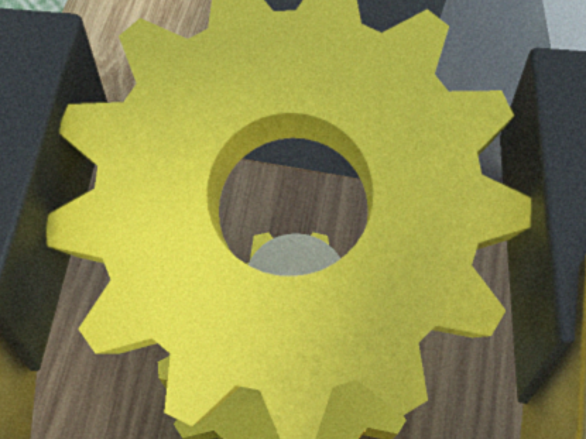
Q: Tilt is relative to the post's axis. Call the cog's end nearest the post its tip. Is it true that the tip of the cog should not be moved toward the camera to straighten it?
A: No
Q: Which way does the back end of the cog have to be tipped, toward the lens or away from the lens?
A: Away from the lens
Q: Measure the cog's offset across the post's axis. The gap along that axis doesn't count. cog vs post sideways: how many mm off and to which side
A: 0.7 mm, left
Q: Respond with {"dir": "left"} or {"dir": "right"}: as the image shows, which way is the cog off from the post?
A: {"dir": "left"}
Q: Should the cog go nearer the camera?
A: Yes
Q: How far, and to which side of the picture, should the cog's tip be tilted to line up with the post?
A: 2° to the left
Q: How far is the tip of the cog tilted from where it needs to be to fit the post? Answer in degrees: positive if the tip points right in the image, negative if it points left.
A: +2°
